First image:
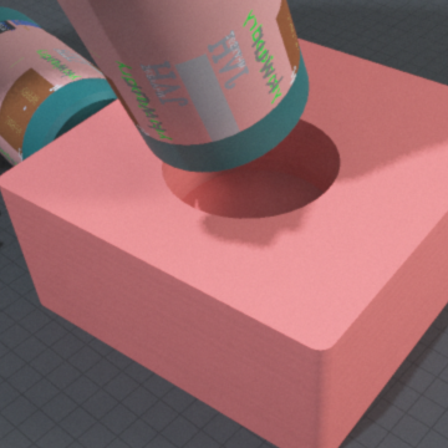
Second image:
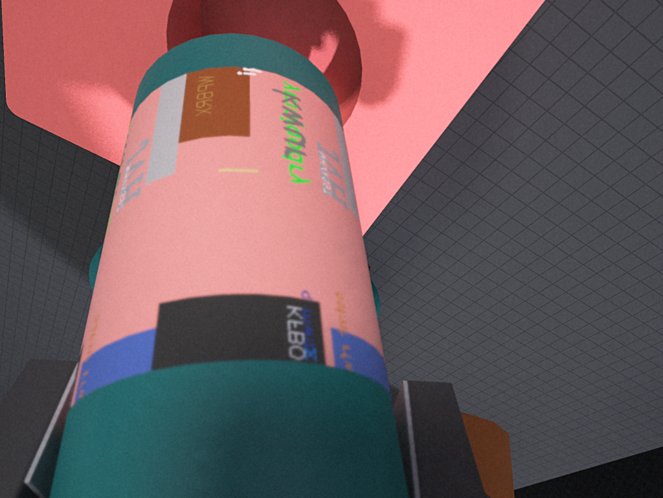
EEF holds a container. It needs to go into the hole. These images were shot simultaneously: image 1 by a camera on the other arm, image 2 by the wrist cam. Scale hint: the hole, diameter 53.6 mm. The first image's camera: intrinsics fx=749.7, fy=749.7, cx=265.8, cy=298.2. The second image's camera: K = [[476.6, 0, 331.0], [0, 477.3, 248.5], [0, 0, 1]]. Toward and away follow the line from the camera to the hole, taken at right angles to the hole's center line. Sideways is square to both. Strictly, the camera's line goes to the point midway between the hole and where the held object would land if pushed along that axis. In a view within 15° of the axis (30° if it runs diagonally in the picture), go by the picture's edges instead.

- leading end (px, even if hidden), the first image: [225, 105]
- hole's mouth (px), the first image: [251, 160]
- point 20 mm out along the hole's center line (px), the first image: [248, 102]
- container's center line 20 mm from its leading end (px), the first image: [202, 53]
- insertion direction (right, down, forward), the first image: [0.03, 0.69, 0.72]
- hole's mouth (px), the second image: [262, 67]
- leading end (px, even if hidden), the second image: [241, 123]
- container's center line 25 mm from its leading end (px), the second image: [241, 197]
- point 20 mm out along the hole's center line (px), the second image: [238, 102]
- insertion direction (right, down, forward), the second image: [0.19, -0.68, 0.71]
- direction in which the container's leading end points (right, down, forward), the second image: [-0.10, -0.81, 0.58]
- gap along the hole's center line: 17.7 mm
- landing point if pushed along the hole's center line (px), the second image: [262, 91]
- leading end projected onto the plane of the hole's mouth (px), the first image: [229, 157]

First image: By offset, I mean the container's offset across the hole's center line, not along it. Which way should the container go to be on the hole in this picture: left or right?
right

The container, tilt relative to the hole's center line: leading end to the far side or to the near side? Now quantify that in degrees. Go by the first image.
far side, 14.1°

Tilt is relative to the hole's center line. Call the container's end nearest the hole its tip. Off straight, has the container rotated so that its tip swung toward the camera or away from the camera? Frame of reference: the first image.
Away from the camera

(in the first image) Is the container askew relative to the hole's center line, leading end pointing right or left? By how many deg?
right, 14.3°

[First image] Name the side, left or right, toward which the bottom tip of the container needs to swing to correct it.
left

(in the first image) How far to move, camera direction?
2.5 mm toward the camera.
